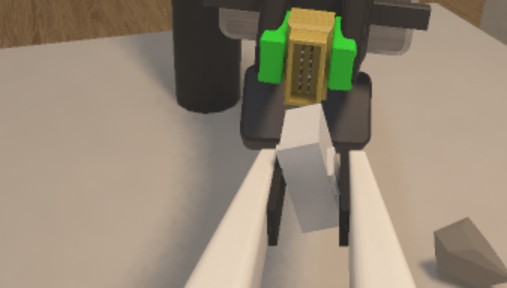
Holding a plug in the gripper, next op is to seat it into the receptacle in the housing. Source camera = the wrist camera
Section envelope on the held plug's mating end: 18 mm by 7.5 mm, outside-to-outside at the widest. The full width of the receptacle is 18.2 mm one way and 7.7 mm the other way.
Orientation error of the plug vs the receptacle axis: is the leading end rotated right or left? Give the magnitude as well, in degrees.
Left, 1°
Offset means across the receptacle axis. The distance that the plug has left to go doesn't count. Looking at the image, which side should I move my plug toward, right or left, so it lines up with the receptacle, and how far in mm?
Left, 4.8 mm
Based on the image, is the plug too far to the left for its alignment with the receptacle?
No
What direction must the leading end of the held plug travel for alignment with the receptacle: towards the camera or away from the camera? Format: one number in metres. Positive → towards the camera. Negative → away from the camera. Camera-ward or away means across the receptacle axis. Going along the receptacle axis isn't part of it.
-0.0026
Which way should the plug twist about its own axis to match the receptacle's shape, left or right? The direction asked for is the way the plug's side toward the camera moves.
Right
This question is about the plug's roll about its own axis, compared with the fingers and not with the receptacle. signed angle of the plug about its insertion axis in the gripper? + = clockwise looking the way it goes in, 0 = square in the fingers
-14°
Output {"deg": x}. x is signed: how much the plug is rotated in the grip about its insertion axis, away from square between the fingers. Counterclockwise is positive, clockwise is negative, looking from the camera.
{"deg": 14}
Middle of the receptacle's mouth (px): (304,74)
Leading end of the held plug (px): (314,141)
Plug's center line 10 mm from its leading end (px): (311,168)
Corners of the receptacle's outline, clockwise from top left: (293,43), (321,46), (315,104), (289,101)
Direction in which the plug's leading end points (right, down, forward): [-0.02, -0.42, 0.91]
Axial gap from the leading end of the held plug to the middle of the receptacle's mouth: 0.0393 m
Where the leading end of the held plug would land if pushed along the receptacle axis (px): (322,68)
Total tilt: 1°
